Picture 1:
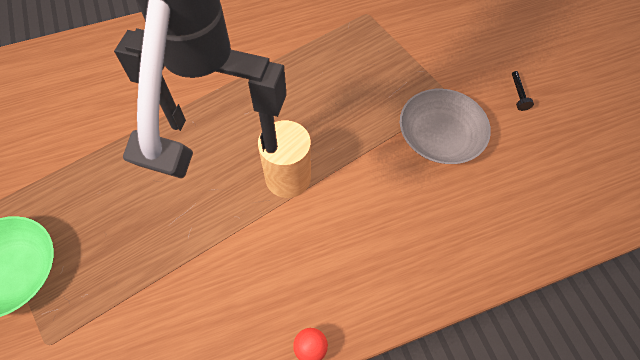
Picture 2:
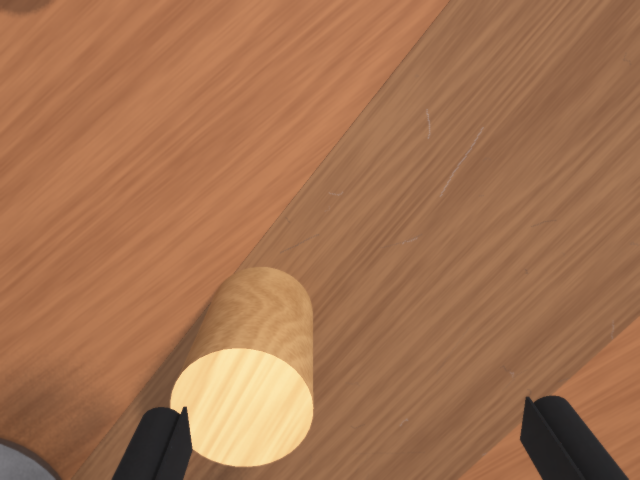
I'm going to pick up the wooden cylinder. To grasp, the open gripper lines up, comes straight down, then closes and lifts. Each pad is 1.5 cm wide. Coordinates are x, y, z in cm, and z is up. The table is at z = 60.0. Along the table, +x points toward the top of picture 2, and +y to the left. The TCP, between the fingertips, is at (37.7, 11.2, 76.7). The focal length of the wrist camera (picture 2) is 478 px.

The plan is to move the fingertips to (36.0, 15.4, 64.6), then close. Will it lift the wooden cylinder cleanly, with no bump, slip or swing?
No

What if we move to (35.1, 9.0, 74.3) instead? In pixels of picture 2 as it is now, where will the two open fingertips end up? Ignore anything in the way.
(276, 439) and (544, 431)

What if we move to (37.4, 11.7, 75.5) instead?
(181, 409) and (487, 400)
